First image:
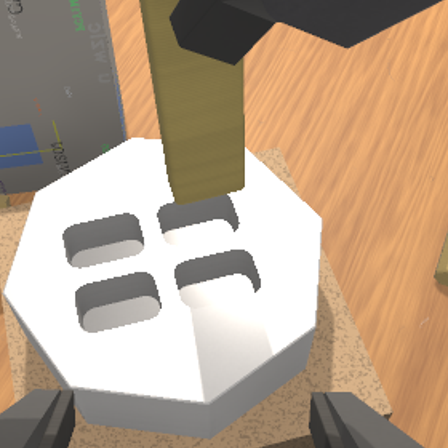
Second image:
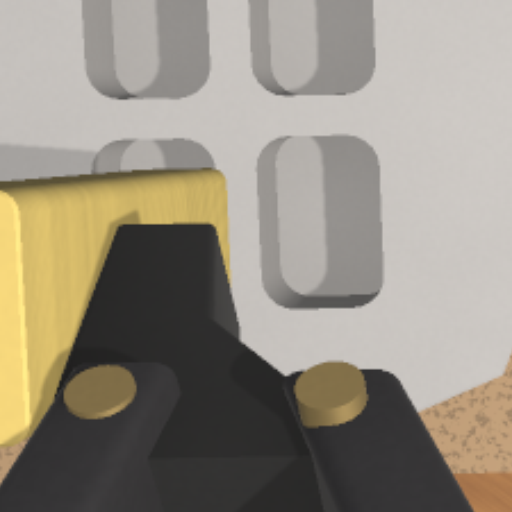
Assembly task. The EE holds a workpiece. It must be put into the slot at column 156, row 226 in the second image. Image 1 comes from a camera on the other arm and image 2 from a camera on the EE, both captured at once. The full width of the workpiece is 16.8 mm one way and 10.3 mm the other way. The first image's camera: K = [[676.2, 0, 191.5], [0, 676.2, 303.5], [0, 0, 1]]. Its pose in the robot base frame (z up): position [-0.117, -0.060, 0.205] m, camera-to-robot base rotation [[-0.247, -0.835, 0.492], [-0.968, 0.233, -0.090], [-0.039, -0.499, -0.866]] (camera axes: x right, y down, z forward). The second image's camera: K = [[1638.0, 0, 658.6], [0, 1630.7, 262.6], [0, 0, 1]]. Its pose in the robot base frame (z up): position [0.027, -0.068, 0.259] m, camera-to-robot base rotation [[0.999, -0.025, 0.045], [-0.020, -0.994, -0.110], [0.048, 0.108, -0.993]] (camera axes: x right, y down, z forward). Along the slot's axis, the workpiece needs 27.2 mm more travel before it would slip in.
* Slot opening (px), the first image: (217, 277)
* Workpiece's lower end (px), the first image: (205, 182)
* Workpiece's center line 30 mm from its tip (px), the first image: (197, 79)
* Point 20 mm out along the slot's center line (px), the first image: (216, 232)
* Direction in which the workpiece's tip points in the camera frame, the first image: [0.08, 0.51, 0.86]
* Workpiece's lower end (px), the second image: (180, 246)
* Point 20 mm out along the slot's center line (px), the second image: (110, 241)
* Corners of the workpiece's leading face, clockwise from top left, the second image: (128, 169), (226, 167), (233, 323), (135, 326)
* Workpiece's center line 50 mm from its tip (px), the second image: (38, 290)
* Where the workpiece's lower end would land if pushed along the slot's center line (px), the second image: (234, 225)
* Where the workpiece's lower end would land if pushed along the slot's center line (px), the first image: (208, 248)
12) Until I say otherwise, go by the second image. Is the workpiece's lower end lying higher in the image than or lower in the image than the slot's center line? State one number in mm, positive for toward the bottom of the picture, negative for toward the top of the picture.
0
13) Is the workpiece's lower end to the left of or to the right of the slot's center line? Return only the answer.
Right
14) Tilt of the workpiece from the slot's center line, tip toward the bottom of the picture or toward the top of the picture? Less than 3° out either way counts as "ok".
ok
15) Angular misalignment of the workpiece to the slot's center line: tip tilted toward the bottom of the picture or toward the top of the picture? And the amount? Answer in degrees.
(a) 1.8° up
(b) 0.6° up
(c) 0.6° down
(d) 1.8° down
d
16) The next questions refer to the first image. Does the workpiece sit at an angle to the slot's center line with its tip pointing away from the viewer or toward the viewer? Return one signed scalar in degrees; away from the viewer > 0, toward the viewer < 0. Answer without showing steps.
-1.0
